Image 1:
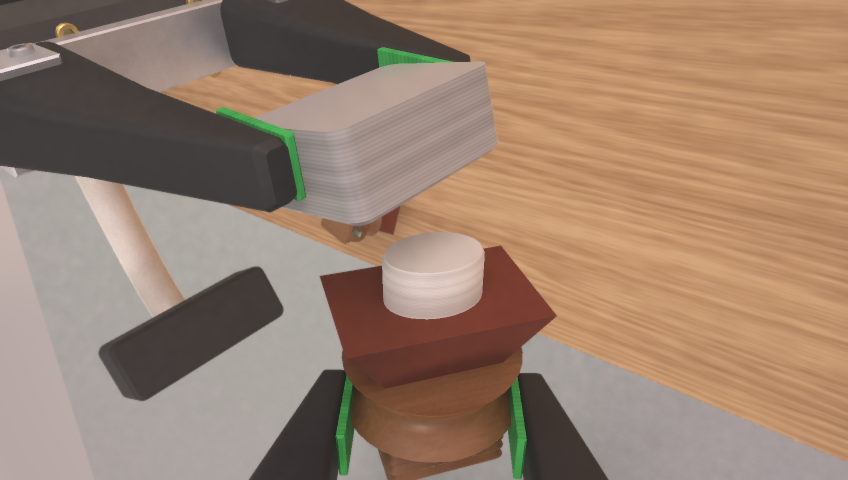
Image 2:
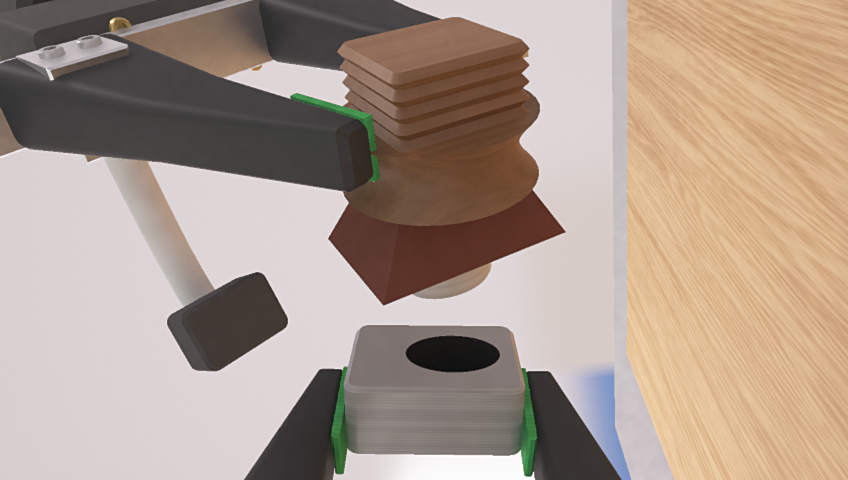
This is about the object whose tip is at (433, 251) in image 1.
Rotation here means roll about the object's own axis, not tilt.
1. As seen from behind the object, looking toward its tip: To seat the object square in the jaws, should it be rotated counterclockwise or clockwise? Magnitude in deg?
counterclockwise, 19°
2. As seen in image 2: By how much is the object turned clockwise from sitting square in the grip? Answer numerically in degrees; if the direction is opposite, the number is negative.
19
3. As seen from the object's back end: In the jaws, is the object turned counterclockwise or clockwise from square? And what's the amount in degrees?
clockwise, 19°
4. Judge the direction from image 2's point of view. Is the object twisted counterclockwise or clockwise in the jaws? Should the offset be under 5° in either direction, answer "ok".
clockwise
